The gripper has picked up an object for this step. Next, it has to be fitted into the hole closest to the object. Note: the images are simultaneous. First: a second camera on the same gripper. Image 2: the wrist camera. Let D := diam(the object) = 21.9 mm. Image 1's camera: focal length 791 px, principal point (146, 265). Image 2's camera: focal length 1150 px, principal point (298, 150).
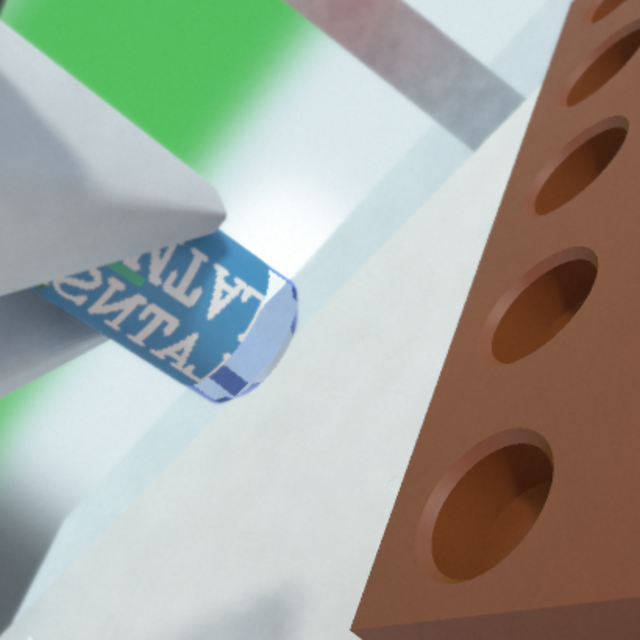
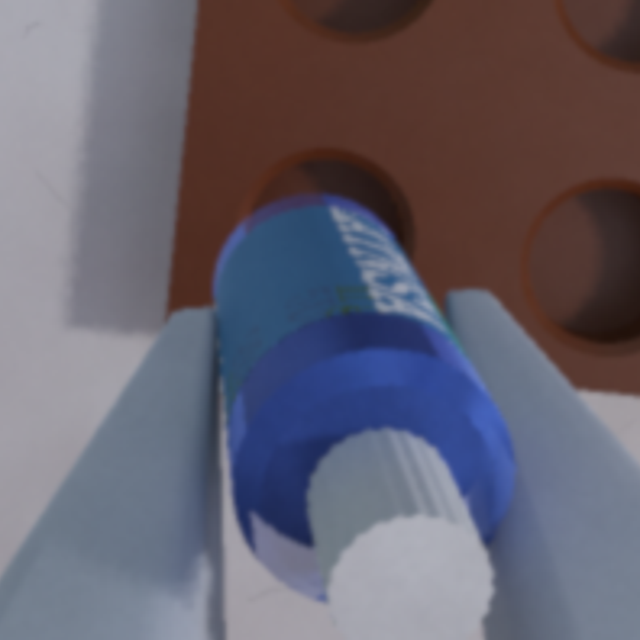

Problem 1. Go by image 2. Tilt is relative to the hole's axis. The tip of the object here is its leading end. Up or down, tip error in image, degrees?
Up 11°

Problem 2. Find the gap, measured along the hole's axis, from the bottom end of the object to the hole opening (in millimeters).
41.0

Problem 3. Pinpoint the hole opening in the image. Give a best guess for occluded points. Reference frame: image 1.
(480, 502)

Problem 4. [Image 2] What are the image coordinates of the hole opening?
(325, 237)

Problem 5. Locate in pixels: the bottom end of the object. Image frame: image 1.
(257, 345)

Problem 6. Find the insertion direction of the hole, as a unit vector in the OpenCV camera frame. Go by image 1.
[0.79, 0.61, 0.04]

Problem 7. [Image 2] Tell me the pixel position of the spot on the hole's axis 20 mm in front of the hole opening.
(326, 254)

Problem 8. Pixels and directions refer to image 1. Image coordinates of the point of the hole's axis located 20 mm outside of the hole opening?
(376, 422)

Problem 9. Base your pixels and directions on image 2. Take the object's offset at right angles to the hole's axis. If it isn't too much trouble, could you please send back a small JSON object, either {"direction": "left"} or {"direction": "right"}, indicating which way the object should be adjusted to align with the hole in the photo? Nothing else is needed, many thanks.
{"direction": "right"}

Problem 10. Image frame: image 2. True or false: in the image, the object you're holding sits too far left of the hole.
True

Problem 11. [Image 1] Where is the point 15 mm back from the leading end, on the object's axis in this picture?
(178, 292)

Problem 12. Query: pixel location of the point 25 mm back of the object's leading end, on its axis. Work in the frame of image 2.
(337, 369)

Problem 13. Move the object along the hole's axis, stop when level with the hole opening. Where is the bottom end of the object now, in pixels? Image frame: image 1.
(468, 508)

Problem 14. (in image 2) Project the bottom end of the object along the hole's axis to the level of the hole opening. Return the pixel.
(310, 239)

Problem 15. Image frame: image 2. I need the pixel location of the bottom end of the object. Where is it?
(308, 280)

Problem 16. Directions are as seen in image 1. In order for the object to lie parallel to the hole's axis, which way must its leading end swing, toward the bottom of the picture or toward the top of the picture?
Down

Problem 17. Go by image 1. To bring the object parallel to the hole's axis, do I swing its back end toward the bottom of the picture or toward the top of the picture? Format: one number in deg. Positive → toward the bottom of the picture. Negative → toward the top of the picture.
-3
